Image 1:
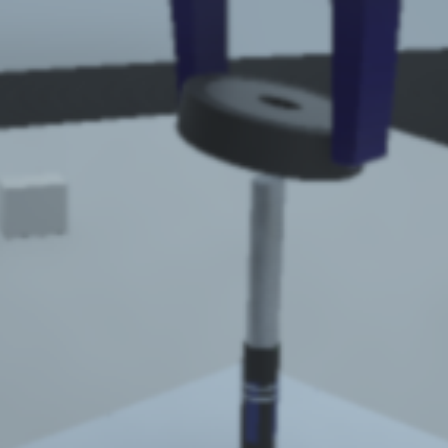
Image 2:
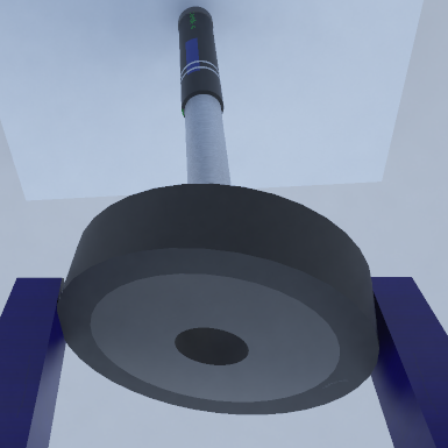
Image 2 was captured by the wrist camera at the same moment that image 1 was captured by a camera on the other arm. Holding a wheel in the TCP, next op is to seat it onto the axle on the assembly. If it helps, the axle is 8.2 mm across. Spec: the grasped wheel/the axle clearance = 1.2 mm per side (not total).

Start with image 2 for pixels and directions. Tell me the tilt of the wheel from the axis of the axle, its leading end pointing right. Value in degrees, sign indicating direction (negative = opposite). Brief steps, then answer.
Leading end at (219, 281)
10 mm back along its center line: (212, 338)
If it were straight, that would be at (223, 335)
The difference has a component of 11.8 px left
At about 6.9 px/mm, that's 11.8 / 6.9 = 1.7 mm
Its back end leans asin(1.7 / 10) = 10° that way, so its leading end points right
Answer: 10

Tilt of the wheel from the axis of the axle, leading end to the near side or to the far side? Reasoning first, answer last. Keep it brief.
If it were straight, the wheel would be seen about 50° from end-on
It's seen about 55° from end-on
Its back end leans 55 - 50 = 5° to the far side, so its leading end points to the near side
Answer: near side
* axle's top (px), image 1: (268, 179)
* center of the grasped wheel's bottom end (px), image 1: (269, 148)
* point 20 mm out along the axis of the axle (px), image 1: (271, 97)
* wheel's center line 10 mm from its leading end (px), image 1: (278, 108)
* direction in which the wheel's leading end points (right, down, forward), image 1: [-0.21, 0.94, 0.28]
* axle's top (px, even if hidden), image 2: (214, 246)
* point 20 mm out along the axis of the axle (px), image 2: (223, 349)
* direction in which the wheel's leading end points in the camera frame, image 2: [0.15, -0.71, 0.69]
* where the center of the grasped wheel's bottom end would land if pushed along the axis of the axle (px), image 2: (215, 246)
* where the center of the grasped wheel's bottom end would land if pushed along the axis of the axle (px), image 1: (268, 179)

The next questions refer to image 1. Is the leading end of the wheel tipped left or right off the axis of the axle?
left

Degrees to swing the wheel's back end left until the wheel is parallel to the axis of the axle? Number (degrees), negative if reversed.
10
